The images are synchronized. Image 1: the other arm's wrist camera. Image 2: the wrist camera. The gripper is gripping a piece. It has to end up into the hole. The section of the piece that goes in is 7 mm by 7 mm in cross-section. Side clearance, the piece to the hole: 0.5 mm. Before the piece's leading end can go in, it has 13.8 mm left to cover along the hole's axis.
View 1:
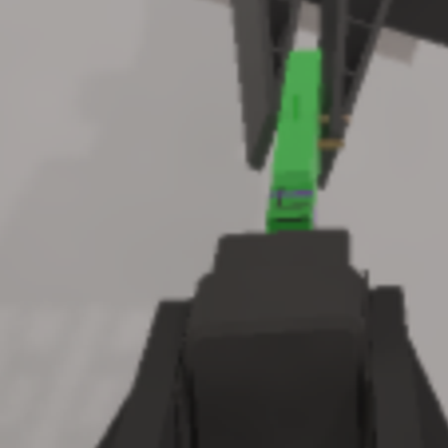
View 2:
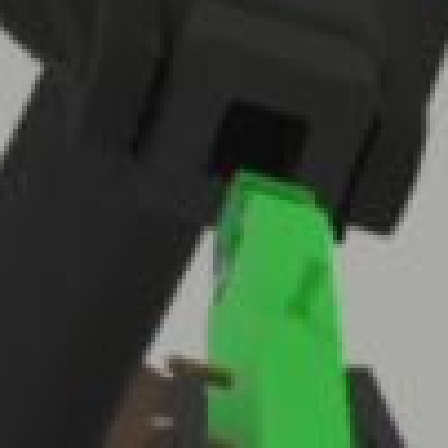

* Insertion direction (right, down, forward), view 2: [-0.04, -0.31, 0.95]
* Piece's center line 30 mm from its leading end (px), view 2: (271, 384)
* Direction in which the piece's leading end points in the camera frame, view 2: [-0.03, -0.31, 0.95]
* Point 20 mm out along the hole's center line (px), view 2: (264, 242)
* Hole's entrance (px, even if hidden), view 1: (286, 287)
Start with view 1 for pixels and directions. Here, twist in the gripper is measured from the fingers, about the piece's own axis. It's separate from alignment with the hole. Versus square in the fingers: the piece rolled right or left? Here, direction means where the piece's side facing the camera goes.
Left
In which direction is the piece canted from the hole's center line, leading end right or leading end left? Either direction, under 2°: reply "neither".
neither
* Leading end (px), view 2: (263, 215)
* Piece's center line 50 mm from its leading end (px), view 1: (303, 103)
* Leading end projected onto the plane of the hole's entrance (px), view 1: (284, 289)
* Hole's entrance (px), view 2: (257, 148)
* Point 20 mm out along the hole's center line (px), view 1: (292, 214)
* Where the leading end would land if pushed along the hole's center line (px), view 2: (258, 152)
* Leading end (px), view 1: (289, 237)
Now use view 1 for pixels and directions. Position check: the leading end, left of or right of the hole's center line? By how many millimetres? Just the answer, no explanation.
0 mm
